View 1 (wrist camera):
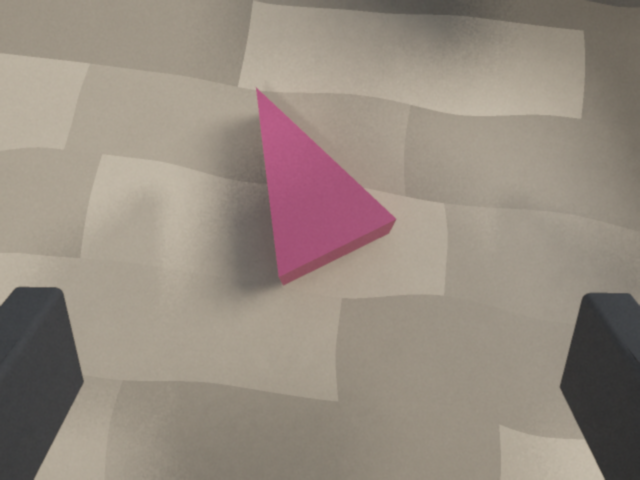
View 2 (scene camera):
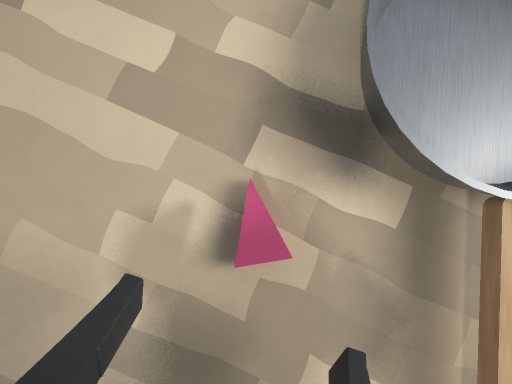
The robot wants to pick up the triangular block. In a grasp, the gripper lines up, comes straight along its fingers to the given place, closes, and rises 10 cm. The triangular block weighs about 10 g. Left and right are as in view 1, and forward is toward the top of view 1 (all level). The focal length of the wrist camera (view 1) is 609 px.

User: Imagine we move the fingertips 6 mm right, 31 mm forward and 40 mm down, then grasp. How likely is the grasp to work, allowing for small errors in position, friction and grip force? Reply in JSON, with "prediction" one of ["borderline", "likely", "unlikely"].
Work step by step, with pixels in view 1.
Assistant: Open fingertips: (176, 215) and (518, 218)
Their height above the table: 13 mm
Way in: clear.
The fingers overlap it by 12 mm from their tips.
Width at the pads: 29 mm
Once gripped, the pads press on it about 5° from head-on.
Weight: about 10 g
Center of mass: (310, 200)
The pads can hold that.
Answer: {"prediction": "likely"}

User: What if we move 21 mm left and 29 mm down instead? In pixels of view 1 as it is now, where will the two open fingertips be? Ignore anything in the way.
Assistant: (30, 343) and (416, 347)

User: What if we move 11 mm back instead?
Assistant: (69, 402) and (574, 408)
